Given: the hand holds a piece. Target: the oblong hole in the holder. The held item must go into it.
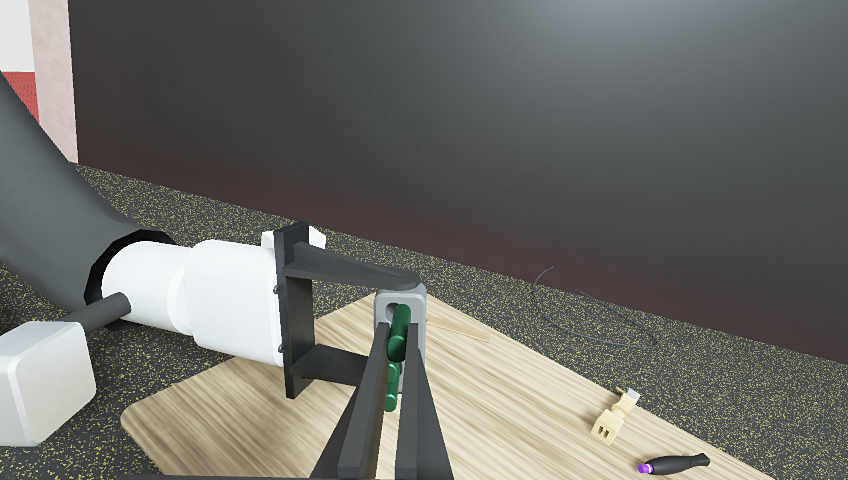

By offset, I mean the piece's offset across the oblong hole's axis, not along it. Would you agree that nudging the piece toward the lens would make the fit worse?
Yes
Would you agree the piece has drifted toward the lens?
Yes
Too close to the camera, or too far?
Too close.
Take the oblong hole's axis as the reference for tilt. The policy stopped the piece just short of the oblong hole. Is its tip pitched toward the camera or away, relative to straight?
Its tip is pitched away from the camera.
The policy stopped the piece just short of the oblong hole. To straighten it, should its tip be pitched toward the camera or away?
Its tip should be pitched toward the camera.
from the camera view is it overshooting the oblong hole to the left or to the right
to the right
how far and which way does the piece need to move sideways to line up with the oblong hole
3.9 mm left
